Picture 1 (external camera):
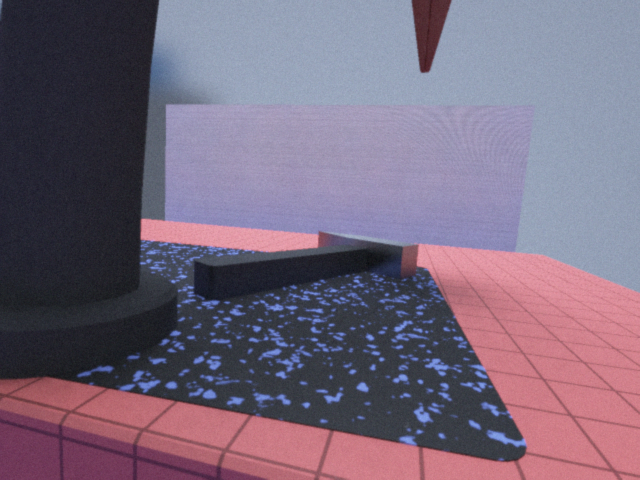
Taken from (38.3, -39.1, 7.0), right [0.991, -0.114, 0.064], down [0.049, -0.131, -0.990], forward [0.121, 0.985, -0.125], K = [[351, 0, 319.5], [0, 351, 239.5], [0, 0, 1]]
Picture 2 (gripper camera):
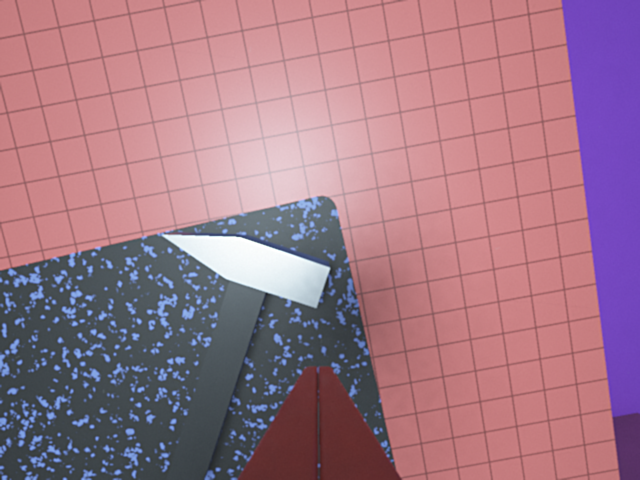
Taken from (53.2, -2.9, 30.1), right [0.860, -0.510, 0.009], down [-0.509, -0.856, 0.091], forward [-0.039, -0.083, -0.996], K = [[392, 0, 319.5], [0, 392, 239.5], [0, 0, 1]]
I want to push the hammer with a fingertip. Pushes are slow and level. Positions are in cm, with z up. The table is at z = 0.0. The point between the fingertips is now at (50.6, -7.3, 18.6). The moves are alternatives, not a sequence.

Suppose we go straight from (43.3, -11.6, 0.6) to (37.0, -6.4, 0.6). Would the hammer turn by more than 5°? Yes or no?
Yes

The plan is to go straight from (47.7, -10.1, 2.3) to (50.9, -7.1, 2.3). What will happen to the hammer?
It slides, and turns counterclockwise by about 20° (seen from above).

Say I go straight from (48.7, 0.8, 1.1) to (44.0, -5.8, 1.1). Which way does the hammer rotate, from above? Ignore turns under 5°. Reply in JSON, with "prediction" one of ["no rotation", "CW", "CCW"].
{"prediction": "CCW"}
